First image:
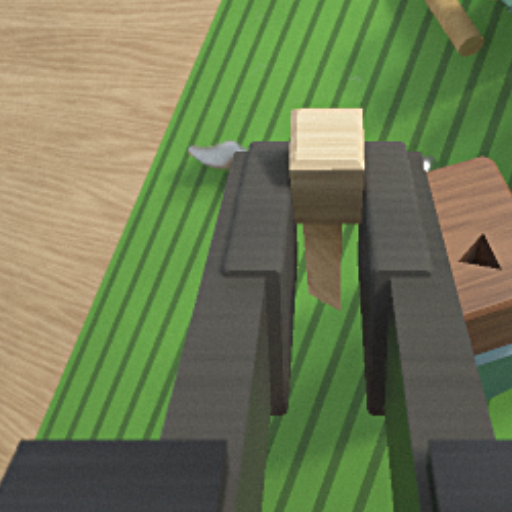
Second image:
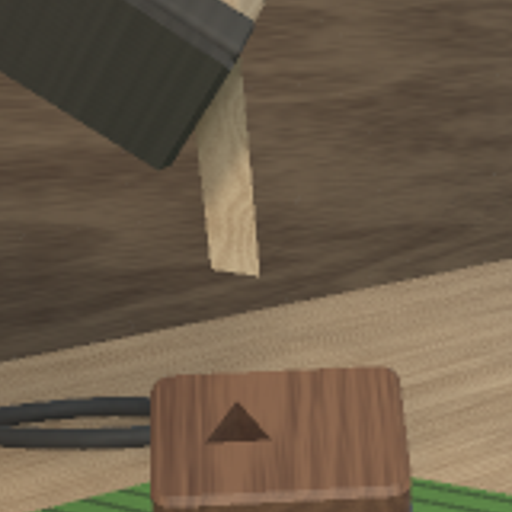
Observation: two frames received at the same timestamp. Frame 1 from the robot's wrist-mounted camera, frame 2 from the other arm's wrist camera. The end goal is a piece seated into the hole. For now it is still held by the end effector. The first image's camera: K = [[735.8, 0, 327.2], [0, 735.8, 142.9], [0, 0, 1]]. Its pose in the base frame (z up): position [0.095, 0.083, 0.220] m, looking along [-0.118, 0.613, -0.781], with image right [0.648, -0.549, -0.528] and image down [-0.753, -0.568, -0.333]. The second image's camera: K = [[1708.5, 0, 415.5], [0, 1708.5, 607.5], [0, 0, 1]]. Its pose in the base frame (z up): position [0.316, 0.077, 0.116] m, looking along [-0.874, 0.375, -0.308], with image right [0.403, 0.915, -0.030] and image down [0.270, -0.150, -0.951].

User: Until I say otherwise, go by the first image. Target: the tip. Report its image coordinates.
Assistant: (329,293)
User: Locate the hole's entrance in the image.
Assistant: (481,254)
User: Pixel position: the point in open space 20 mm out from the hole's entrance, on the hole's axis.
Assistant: (497,210)
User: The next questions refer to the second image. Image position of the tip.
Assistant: (239,263)
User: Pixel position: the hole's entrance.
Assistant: (237,427)
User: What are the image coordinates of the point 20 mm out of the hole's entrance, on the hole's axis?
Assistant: (229,325)
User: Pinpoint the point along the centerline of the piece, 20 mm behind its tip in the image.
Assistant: (229,158)
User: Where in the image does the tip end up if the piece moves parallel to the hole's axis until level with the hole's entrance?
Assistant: (240,269)
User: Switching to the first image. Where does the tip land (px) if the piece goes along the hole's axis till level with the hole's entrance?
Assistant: (329,295)
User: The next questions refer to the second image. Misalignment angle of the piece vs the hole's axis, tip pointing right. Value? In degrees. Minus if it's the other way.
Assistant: 1
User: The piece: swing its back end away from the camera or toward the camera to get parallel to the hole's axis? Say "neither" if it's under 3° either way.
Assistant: neither
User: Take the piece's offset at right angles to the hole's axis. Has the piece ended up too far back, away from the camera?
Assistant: Yes
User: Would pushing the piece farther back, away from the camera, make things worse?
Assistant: Yes
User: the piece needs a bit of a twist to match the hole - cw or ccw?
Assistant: ccw
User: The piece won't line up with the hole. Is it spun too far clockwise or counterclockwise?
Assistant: It's spun 18° too far clockwise.
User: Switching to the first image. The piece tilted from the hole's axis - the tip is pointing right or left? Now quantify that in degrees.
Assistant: 0°
